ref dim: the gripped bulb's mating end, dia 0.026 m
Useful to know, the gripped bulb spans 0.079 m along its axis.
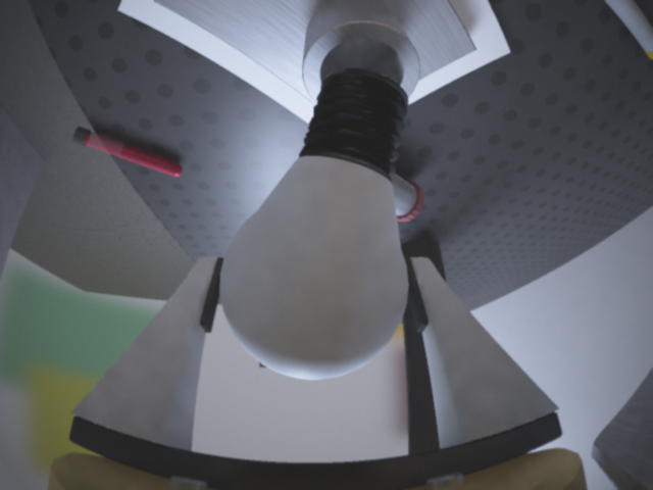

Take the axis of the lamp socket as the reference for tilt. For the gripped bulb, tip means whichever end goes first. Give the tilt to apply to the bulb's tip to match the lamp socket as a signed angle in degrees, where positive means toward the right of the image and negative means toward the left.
-21.7°
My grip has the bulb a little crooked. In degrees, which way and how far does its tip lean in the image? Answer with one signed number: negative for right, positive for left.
-21.7°
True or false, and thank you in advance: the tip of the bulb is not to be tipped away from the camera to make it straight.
False
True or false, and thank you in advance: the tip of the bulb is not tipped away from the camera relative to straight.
True
